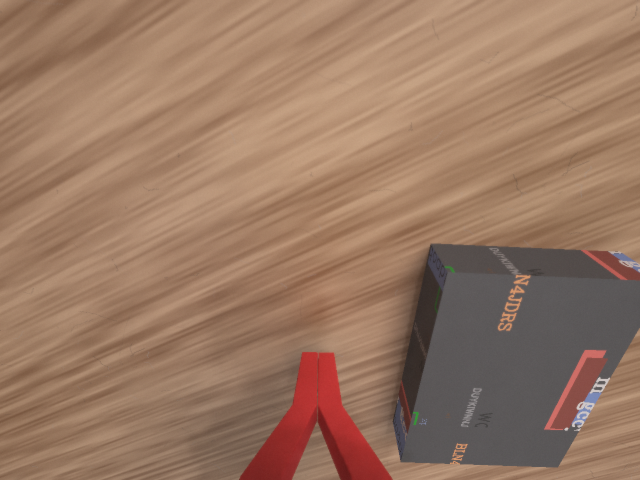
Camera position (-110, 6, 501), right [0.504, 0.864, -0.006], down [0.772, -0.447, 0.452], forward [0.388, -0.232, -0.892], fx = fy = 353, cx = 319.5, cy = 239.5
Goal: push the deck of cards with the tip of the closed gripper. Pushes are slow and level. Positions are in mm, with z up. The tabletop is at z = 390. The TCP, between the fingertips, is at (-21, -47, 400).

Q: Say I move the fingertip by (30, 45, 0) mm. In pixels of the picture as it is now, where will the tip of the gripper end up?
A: (455, 368)

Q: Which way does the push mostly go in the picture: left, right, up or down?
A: right

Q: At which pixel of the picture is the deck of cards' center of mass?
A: (500, 366)

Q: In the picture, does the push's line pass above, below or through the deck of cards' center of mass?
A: Through it

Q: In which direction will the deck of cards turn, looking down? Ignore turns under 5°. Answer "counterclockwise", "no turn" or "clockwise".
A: no turn
